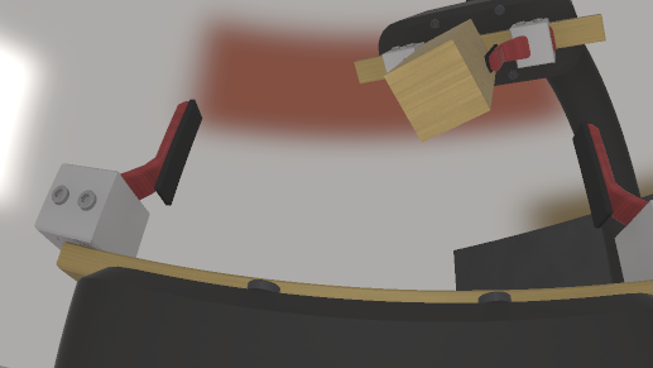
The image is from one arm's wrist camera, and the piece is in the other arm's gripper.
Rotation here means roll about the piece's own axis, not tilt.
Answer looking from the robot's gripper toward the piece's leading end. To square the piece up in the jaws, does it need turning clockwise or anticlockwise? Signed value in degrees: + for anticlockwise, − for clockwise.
15.8
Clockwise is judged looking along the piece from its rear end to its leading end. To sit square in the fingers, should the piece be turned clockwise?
No
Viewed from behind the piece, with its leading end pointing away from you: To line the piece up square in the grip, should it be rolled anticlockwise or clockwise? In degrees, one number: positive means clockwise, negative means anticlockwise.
-15.8
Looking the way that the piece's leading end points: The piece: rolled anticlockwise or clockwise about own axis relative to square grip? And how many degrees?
15.8 degrees clockwise
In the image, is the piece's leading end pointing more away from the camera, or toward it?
Toward
